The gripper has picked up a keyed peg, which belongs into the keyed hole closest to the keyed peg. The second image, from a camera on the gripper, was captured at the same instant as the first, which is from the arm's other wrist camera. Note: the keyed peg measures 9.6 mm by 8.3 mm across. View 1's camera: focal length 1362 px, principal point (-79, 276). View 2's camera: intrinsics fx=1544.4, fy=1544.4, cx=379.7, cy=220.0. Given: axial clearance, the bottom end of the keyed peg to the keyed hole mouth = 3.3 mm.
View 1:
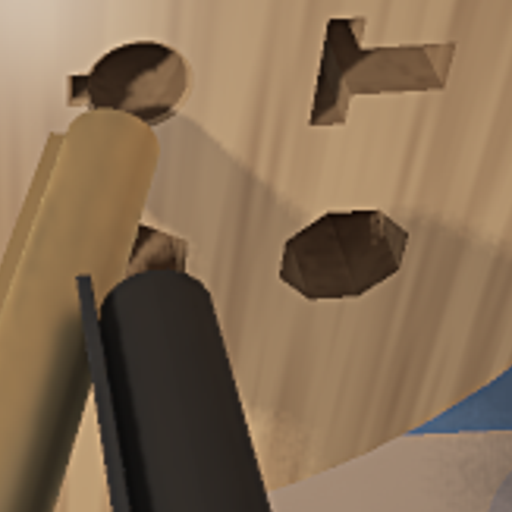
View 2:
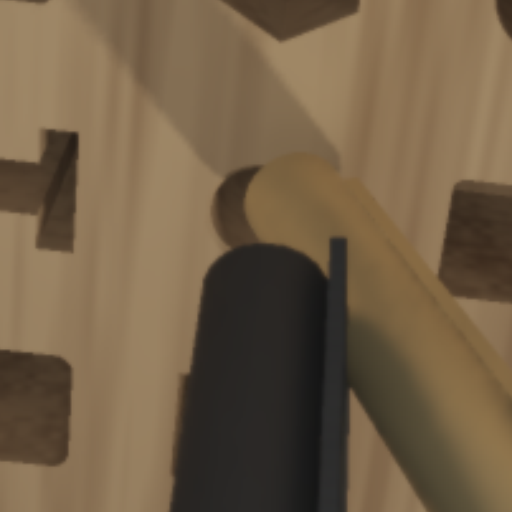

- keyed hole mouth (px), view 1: (138, 86)
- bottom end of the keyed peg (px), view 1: (112, 145)
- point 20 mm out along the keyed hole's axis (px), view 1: (175, 245)
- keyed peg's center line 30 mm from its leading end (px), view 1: (23, 415)
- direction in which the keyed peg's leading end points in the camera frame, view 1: [0.31, -0.72, 0.62]
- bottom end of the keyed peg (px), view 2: (293, 199)
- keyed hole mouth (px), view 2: (261, 216)
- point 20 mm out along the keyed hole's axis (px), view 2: (242, 343)
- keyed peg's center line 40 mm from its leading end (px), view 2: (490, 482)
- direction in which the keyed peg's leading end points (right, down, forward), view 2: [-0.34, -0.44, 0.83]
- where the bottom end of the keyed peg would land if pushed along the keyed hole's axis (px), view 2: (295, 180)
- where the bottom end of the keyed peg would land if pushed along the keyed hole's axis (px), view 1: (107, 121)
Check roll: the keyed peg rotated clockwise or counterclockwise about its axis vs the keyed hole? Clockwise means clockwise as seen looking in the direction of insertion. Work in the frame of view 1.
counterclockwise
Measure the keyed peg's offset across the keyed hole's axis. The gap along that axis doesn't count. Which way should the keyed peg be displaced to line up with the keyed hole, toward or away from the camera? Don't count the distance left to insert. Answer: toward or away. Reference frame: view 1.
toward
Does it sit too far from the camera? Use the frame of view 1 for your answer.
Yes.
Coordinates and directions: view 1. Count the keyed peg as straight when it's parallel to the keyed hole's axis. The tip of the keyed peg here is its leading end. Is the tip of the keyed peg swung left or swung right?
It's swung right.
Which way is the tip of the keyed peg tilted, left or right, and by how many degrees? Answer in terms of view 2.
Left, 20 degrees
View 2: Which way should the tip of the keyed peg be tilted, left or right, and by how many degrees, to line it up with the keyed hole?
Right, 20 degrees
